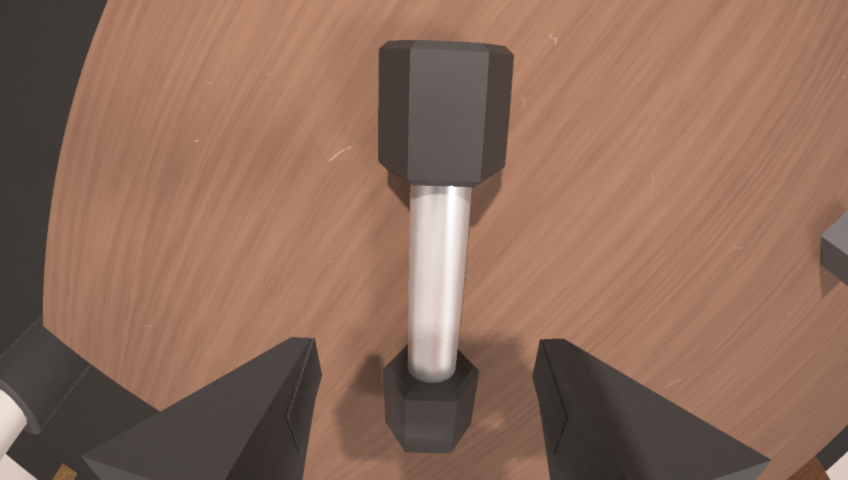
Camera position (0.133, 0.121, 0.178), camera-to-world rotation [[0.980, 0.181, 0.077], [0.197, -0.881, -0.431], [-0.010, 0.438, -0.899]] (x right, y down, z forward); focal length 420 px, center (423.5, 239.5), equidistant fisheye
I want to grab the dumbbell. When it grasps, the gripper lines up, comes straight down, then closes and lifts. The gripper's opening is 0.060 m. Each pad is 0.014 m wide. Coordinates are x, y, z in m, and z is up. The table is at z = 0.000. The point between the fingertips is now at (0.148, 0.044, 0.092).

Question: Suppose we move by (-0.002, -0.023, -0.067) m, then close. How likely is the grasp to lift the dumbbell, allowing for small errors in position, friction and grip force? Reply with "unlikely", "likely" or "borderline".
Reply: borderline

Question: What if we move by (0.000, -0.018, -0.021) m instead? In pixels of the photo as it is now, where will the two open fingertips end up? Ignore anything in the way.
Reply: (328, 354) and (505, 355)

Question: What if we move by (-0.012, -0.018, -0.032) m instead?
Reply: (303, 328) and (469, 331)

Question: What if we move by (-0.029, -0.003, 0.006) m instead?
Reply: (215, 358) and (430, 370)

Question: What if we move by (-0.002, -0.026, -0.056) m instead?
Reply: (338, 312) and (481, 314)

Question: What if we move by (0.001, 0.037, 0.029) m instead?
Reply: (299, 314) and (639, 311)

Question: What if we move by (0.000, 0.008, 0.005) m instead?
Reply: (316, 349) and (549, 350)

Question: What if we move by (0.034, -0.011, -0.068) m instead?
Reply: (430, 284) and (565, 283)

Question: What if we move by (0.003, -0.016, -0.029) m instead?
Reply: (342, 338) and (512, 339)
